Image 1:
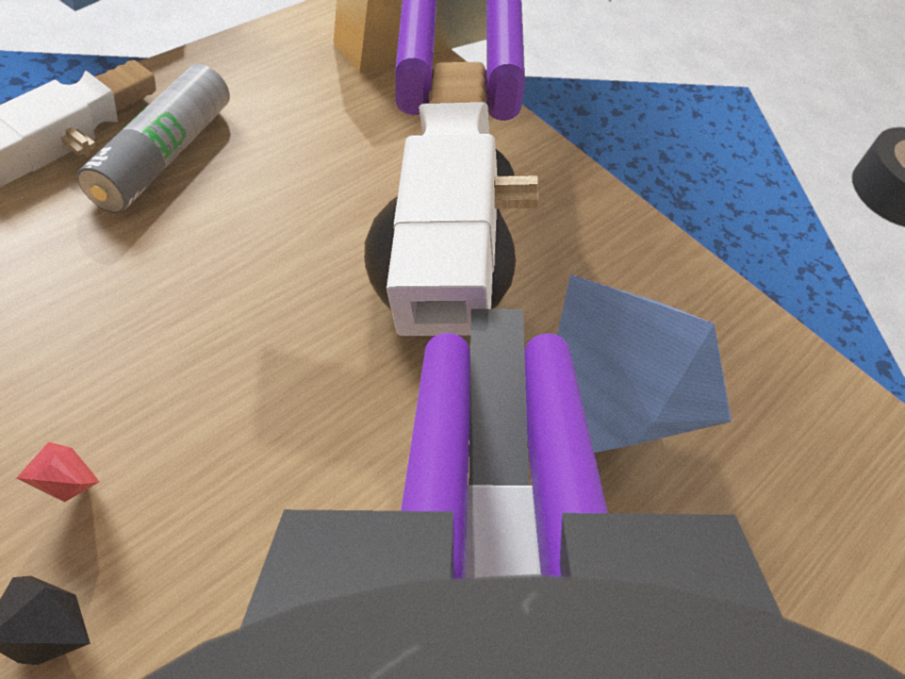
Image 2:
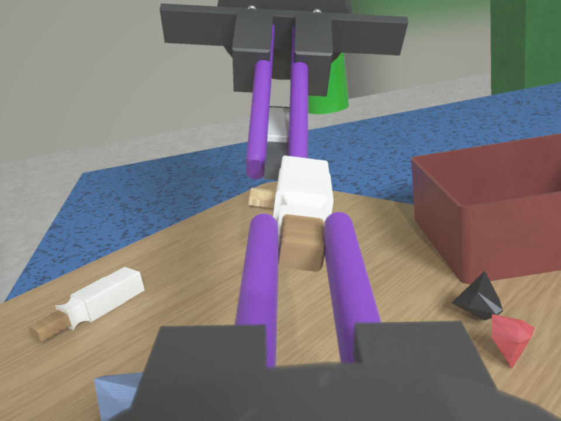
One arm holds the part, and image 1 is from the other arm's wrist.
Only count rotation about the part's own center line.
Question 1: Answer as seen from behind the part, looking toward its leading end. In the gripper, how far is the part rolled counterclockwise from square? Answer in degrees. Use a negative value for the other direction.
-8.1
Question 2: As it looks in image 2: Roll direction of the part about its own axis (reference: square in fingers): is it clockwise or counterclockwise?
clockwise
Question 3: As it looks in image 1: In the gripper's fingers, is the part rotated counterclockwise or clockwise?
counterclockwise
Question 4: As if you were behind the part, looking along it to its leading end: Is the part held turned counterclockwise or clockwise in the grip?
clockwise
